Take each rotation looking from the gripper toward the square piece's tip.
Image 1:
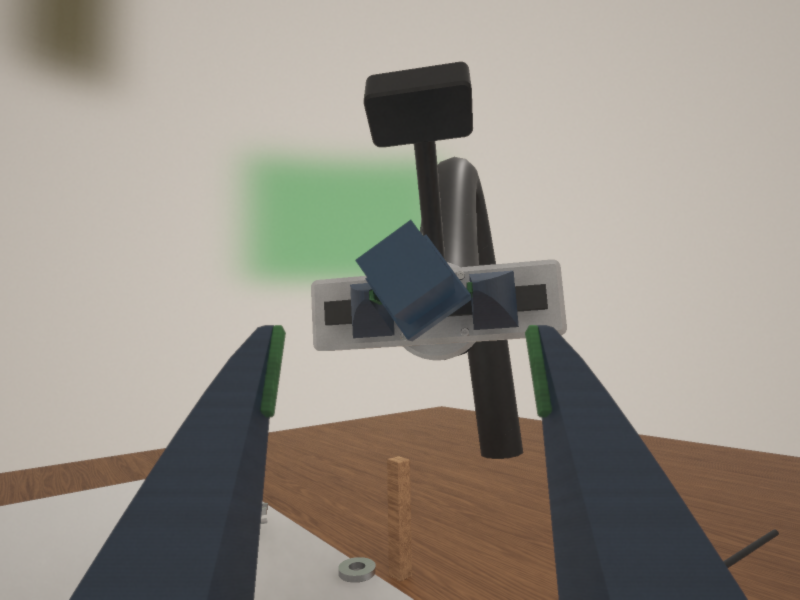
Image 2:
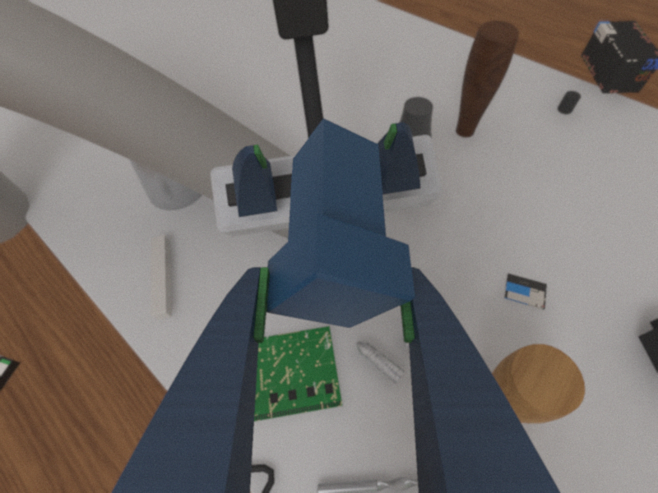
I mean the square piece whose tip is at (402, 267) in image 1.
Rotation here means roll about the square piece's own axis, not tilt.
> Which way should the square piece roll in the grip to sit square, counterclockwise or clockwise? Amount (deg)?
31° counterclockwise
